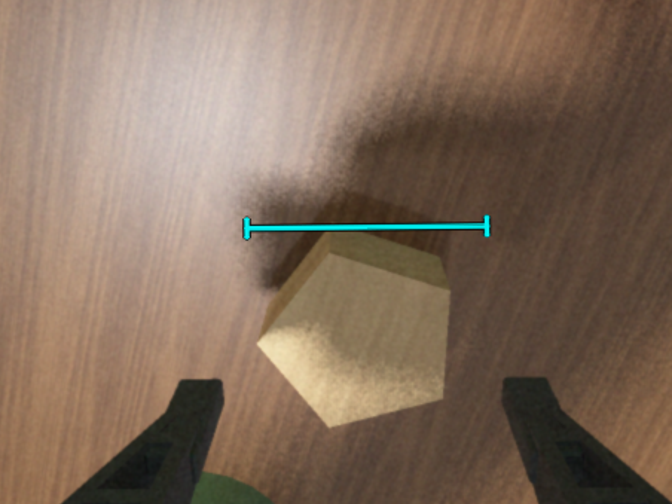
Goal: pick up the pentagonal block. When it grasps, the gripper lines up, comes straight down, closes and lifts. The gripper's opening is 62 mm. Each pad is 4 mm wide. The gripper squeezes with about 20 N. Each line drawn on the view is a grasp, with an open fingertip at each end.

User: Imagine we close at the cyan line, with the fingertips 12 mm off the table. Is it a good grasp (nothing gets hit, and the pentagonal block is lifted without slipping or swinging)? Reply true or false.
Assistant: false
